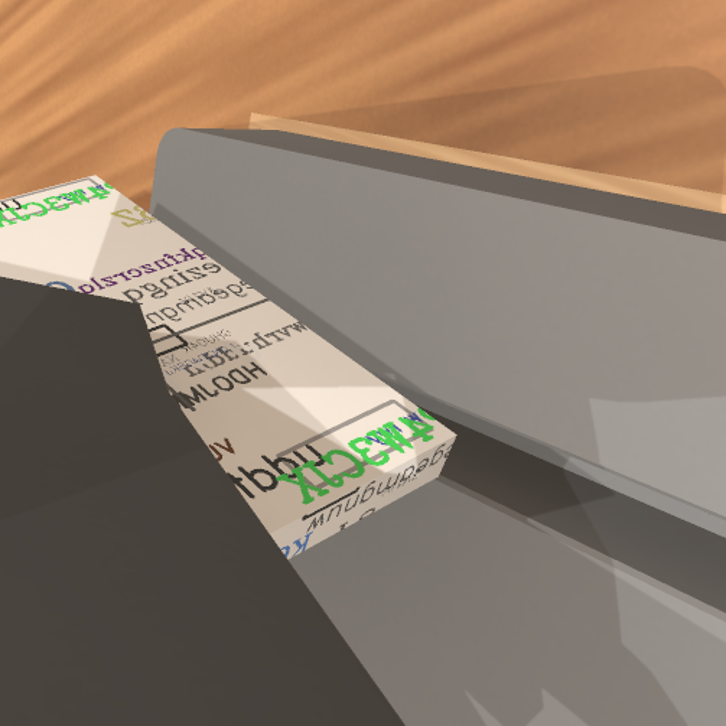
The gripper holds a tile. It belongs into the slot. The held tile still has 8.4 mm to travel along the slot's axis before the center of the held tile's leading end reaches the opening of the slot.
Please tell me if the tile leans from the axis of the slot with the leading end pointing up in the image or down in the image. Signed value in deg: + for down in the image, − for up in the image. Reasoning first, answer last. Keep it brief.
Leading end at (239, 300)
10 mm back along its center line: (173, 324)
If it were straight, that would be at (176, 308)
The difference has a component of 14.9 px down in the image
At about 8.88 px/mm, that's 14.9 / 8.88 = 1.7 mm
Its tail end leans asin(1.7 / 10) = 10° that way, so its leading end points up in the image
Final answer: -10
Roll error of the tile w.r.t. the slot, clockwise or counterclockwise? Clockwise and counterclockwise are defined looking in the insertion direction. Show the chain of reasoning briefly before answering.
Across its leading end, its midline runs from (94, 192) to (448, 455)
Matched to the slot, that would run from (94, 240) to (465, 393)
So it's rolled about 14° clockwise
Final answer: clockwise
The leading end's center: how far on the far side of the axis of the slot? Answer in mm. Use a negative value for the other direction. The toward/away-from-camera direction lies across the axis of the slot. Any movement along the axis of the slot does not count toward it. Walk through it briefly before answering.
Leading end at (239, 300), slot at (466, 452)
Gap along the axis ≈ 8.4 mm
Pushed straight in, it lands at (288, 294)
Its miss has a component of 135.5 px away from the camera
Scale that way ≈ 7.45 px/mm
Offset = 135.5 / 7.45 = 18.2 mm
Final answer: 18.2
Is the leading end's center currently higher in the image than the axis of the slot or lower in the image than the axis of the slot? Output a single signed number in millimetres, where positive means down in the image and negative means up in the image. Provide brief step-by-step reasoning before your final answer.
Leading end at (239, 300), slot at (466, 452)
Gap along the axis ≈ 8.4 mm
Pushed straight in, it lands at (288, 294)
Its miss has a component of 188.4 px up in the image
Scale that way ≈ 8.9 px/mm
Offset = 188.4 / 8.9 = 21.2 mm
Final answer: -21.2
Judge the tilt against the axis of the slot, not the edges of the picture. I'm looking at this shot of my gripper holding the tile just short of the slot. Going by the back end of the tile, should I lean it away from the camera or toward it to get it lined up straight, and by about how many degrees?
Toward the camera, 7°
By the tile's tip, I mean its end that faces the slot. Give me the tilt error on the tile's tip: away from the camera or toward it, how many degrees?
Toward the camera, 7°
